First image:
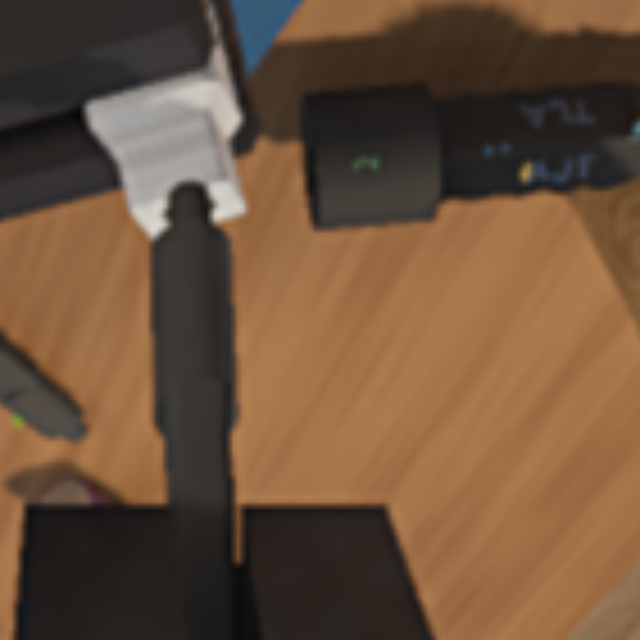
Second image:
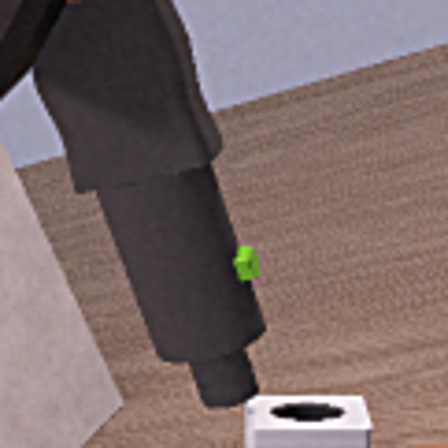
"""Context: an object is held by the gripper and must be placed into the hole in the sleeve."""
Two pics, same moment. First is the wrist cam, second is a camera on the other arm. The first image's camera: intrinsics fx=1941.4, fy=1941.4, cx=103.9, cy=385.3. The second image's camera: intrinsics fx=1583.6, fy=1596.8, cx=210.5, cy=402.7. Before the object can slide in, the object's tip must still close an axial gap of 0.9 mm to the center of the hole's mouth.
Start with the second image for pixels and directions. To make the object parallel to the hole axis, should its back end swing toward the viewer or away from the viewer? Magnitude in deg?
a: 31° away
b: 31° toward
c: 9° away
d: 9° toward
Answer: c
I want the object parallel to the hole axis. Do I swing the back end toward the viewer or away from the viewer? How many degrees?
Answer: 9° away
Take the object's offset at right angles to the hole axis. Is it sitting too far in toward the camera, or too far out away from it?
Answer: Too far out away from it
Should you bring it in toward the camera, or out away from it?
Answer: In toward the camera
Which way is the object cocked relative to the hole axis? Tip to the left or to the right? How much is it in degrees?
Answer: 18° right
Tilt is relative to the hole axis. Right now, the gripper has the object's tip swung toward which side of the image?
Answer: Right
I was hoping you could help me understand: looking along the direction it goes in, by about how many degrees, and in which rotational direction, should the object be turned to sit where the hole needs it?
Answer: 16° counterclockwise
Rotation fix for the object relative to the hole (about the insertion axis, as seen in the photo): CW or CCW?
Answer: CCW
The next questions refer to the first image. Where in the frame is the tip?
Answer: (189, 196)
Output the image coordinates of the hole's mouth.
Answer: (189, 210)
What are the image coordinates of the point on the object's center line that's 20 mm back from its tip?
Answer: (196, 421)
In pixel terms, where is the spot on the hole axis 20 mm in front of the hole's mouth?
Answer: (249, 444)
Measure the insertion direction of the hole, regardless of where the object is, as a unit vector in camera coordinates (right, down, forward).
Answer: [-0.23, -0.95, 0.23]
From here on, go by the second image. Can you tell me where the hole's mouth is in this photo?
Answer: (307, 411)
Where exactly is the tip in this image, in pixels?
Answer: (231, 397)
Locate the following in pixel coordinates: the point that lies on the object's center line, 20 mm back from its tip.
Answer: (148, 163)
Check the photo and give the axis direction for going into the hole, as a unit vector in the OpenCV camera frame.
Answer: [0.00, 0.95, 0.31]
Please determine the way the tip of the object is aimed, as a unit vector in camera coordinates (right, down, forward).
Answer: [0.31, 0.85, 0.43]
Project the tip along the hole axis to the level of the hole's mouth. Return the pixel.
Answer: (231, 407)
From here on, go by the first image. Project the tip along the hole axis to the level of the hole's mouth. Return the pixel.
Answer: (186, 186)
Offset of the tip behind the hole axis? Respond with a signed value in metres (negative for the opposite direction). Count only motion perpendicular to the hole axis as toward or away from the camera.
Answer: -0.0060
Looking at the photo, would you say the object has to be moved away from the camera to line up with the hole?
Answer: Yes
